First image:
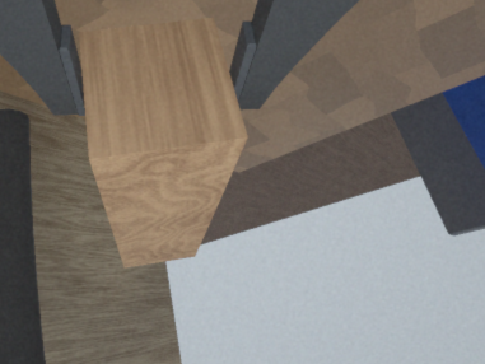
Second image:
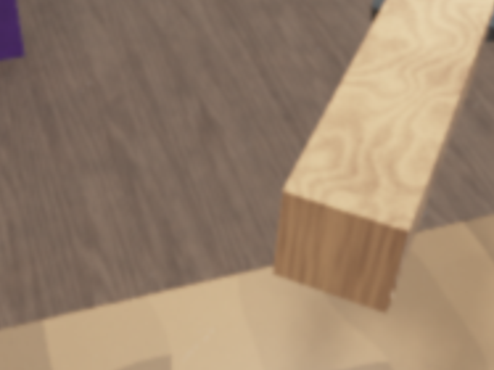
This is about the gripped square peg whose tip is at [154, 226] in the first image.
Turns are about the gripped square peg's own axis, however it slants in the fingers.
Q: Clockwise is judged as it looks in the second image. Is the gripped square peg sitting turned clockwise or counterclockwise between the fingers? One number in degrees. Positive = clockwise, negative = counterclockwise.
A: 7
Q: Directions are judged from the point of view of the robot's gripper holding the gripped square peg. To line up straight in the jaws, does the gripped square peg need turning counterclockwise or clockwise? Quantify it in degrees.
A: clockwise, 7°
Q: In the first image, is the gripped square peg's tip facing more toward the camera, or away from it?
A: away
